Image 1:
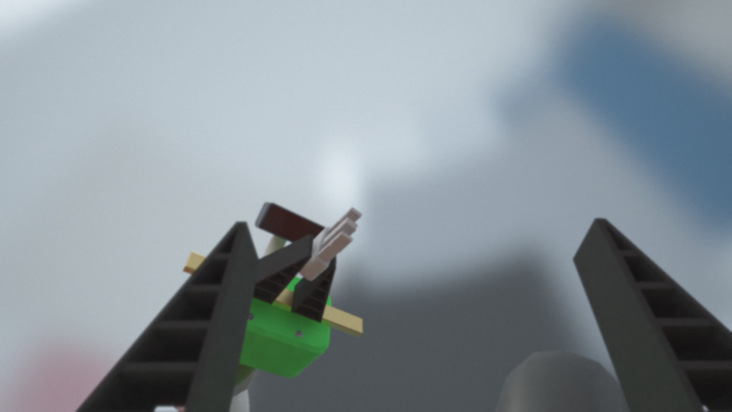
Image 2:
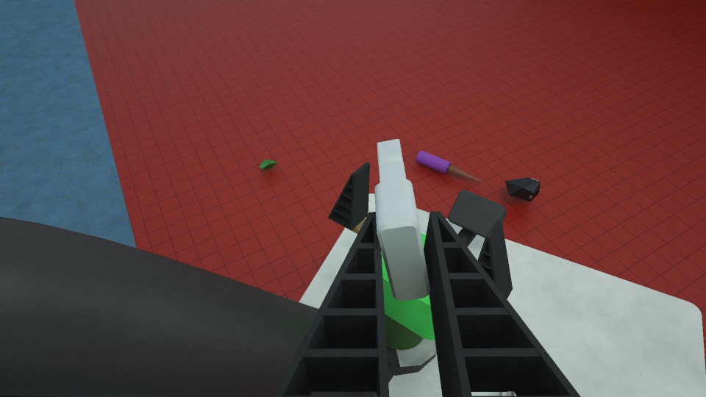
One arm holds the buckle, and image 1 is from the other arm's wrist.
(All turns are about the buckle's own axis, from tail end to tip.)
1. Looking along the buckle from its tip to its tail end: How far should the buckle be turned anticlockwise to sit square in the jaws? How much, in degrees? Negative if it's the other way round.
12
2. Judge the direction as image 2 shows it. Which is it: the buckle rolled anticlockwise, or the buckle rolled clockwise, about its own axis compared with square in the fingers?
Anticlockwise
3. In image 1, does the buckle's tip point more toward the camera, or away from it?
Toward
